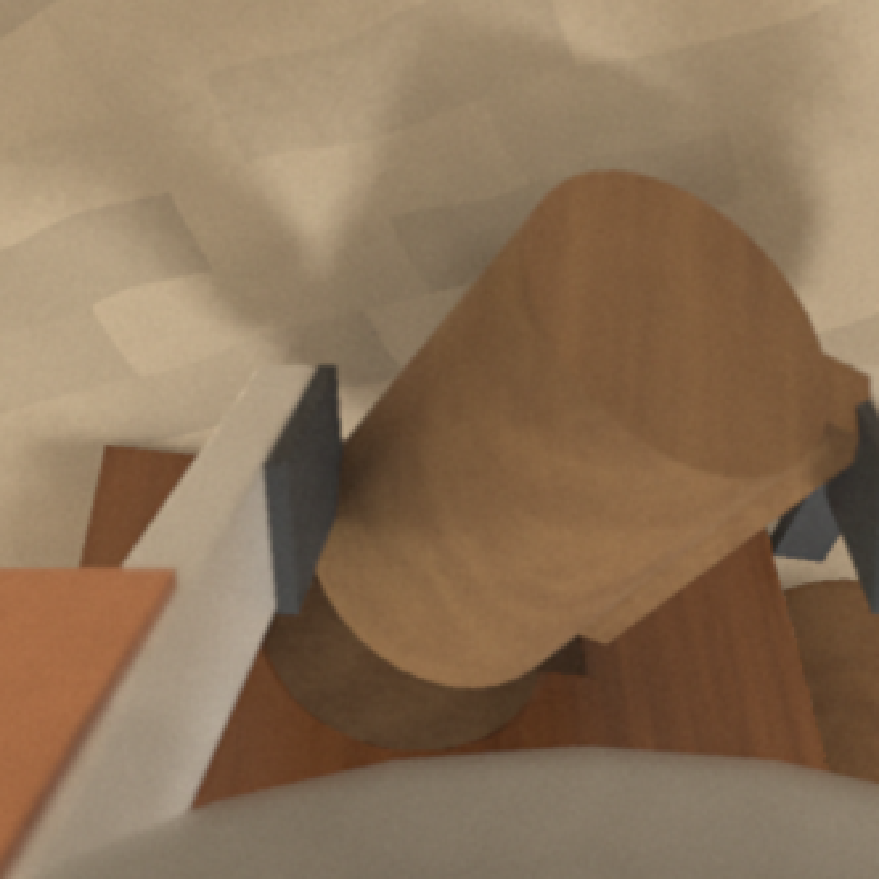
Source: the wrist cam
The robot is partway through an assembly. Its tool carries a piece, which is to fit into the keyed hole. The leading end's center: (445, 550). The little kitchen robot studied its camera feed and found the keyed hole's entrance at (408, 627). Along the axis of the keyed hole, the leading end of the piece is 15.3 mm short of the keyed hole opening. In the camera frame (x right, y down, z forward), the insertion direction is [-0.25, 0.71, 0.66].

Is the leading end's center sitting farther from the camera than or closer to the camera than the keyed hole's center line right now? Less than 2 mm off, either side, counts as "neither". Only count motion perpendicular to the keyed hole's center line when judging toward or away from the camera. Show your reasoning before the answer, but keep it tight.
Leading end at (445, 550), keyed hole at (408, 627)
Gap along the axis ≈ 15.3 mm
Pushed straight in, it lands at (423, 627)
Its miss has a component of 3.4 px farther from the camera
Scale that way ≈ 5.95 px/mm
Offset = 3.4 / 5.95 = 0.6 mm
Answer: neither
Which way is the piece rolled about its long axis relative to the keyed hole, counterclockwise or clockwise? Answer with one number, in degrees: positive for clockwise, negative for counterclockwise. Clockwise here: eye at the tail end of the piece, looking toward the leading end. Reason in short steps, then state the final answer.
Across its leading end, its midline runs from (288, 489) to (589, 605)
Matched to the keyed hole, that would run from (285, 503) to (589, 592)
So it's rolled about 6° clockwise
Answer: +6
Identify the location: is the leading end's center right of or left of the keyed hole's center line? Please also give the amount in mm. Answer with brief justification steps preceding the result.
Leading end at (445, 550), keyed hole at (408, 627)
Gap along the axis ≈ 15.3 mm
Pushed straight in, it lands at (423, 627)
Its miss has a component of 14.6 px right
Scale that way ≈ 7.71 px/mm
Offset = 14.6 / 7.71 = 1.9 mm
Answer: right, 1.9 mm
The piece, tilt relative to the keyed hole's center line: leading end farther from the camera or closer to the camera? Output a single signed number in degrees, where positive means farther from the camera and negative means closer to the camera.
+8
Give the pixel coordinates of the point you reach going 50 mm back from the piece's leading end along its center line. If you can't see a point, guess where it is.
(677, 325)
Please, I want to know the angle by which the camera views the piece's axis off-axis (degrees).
39°
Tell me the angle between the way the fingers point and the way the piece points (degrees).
62°
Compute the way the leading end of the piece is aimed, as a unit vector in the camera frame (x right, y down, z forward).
[-0.53, 0.49, 0.69]
